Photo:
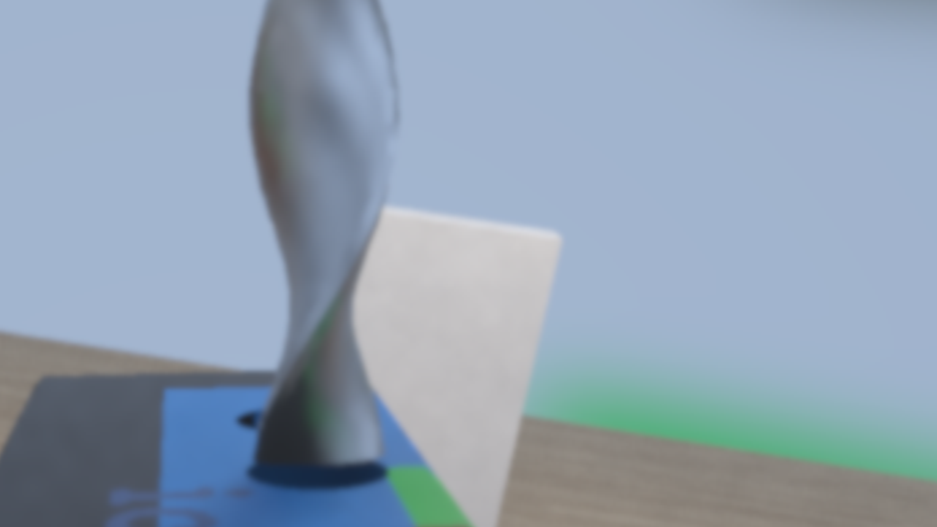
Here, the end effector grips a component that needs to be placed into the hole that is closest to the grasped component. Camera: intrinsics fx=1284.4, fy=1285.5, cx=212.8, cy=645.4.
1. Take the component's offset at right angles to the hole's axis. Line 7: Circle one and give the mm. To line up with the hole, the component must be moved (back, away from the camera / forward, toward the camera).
Forward, toward the camera, 1.9 mm
